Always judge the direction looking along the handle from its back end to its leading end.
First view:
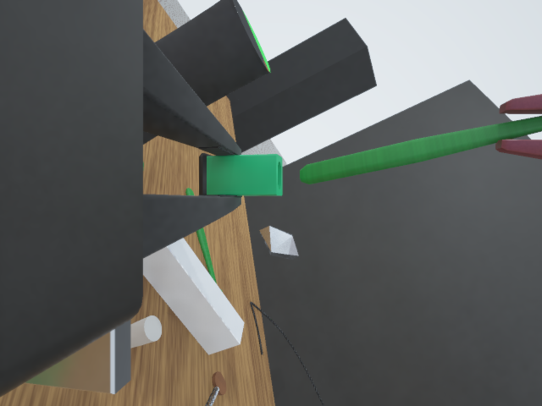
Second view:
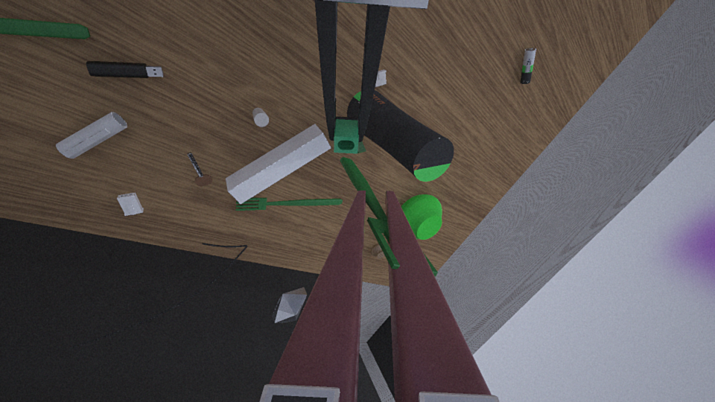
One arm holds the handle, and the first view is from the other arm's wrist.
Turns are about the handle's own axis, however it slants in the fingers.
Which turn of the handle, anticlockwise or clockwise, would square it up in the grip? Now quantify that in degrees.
anticlockwise, 19°
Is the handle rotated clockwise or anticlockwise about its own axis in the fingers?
clockwise
